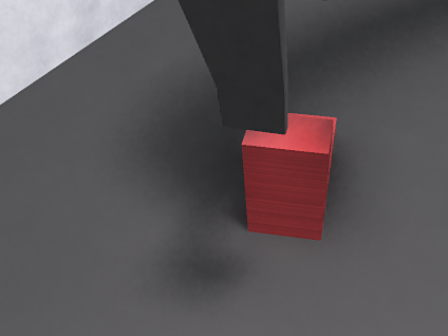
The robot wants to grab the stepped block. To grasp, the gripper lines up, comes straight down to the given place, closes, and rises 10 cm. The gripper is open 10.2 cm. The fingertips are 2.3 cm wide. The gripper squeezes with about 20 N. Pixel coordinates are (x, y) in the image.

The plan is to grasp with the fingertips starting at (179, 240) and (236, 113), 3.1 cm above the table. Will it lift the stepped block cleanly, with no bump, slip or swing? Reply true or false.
false
